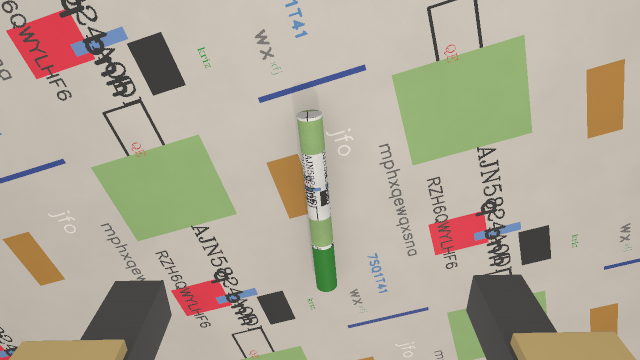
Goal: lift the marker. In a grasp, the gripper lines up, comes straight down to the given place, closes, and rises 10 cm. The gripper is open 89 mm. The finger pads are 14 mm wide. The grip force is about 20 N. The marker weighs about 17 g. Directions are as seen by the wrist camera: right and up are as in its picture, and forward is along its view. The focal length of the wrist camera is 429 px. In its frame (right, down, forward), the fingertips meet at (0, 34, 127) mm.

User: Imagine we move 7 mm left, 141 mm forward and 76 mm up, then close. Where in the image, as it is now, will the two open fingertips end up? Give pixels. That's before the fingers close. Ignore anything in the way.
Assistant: (237, 112) and (379, 110)

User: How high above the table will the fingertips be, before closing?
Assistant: 6 mm

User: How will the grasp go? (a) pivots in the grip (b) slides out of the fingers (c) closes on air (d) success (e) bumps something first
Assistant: d
